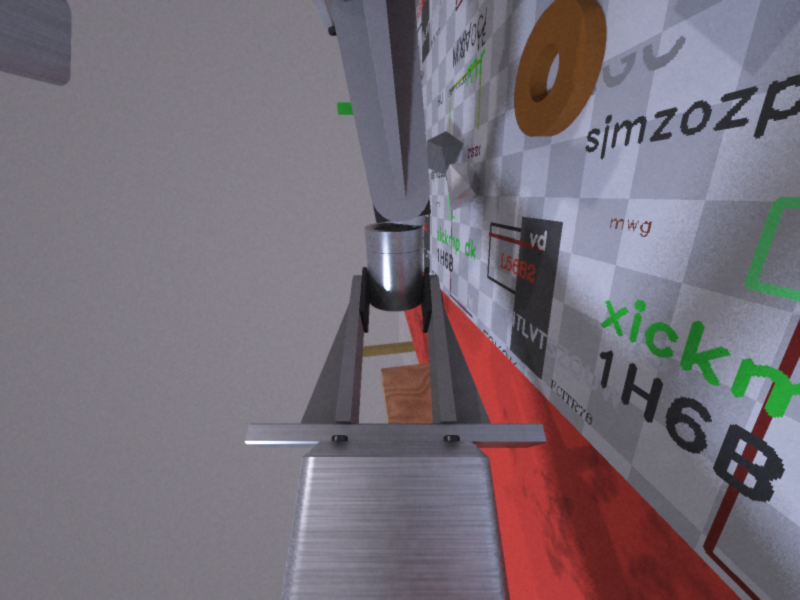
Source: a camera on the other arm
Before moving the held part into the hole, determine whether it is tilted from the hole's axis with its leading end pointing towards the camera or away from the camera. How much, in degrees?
Towards, 8°

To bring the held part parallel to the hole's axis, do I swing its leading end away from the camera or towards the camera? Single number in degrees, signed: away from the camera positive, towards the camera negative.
8

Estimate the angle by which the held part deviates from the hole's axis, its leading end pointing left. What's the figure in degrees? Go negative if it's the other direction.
7

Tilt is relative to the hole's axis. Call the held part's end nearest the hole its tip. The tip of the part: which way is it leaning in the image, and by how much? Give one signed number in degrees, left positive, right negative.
7°

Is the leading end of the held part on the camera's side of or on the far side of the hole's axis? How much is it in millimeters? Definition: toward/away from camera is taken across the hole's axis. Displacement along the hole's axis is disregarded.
Hard to tell from this view: probably between 7.0 mm to the camera's side and 4.0 mm to the far side. A closer look or another angle would help.
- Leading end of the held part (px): (403, 223)
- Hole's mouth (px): (393, 226)
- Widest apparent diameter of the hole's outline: 41 px
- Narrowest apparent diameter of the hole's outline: 8 px
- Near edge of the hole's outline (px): (393, 230)
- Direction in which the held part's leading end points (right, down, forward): [-0.09, 0.96, 0.26]
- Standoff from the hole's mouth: 1.7 mm
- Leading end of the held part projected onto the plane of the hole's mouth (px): (403, 227)
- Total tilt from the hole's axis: 10°
